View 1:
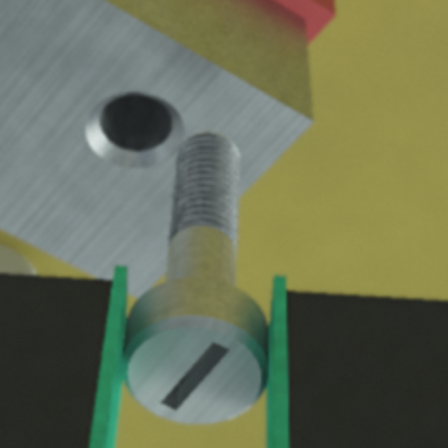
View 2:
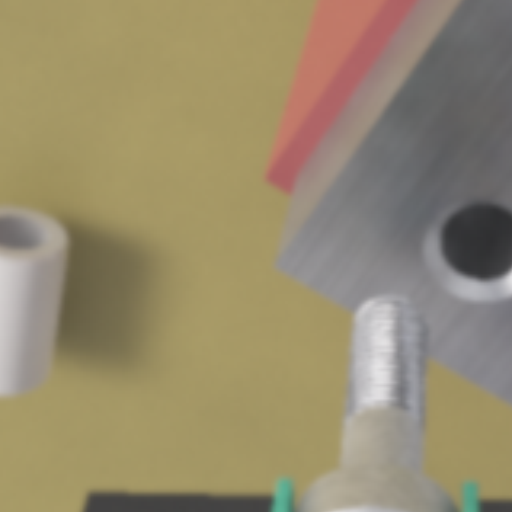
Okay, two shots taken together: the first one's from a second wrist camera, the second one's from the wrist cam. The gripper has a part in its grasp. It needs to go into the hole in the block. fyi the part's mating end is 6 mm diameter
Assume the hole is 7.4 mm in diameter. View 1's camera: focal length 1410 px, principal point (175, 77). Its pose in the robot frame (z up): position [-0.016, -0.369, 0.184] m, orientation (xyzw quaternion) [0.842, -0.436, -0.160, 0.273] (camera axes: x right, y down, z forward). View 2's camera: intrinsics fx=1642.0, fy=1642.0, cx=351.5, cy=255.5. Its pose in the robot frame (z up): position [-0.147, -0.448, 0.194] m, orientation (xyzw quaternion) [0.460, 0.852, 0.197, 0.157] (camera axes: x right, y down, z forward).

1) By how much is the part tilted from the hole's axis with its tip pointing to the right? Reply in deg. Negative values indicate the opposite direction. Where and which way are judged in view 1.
2

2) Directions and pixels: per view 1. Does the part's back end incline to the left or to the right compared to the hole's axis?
left

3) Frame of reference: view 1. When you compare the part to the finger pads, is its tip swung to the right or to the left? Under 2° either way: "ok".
ok

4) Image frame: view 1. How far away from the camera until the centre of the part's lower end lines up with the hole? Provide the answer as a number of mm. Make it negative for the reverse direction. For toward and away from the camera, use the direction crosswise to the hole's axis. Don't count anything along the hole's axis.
3.3

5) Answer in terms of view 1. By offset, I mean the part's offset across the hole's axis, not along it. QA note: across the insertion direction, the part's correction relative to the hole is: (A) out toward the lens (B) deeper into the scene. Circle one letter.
B

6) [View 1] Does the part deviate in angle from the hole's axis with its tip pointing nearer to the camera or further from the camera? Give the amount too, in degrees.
4° further

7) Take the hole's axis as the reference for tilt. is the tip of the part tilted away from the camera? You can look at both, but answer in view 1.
yes
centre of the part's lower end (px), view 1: (208, 156)
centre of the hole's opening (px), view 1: (135, 130)
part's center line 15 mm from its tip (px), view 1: (201, 260)
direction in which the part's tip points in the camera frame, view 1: [0.06, -0.54, 0.84]
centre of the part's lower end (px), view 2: (390, 325)
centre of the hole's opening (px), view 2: (483, 249)
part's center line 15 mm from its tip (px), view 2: (383, 445)
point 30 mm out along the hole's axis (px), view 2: (476, 466)
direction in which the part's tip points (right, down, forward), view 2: [0.06, -0.54, 0.84]
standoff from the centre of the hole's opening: 7.1 mm
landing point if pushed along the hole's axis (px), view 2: (396, 280)
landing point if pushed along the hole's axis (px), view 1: (209, 108)

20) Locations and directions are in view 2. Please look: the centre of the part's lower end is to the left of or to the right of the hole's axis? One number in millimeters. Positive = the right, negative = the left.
-7.0

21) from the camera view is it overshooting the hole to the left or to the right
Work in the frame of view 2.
to the left
